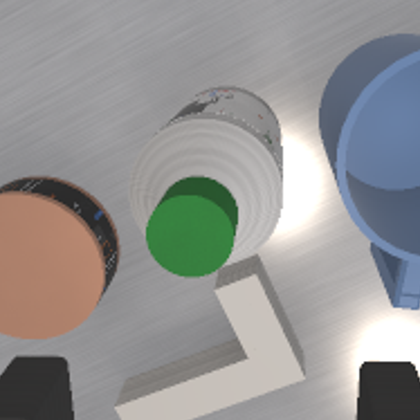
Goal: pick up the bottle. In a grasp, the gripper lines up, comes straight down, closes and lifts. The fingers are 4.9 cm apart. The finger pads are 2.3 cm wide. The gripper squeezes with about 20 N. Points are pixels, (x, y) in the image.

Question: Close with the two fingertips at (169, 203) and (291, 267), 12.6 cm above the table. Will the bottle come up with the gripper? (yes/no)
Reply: no
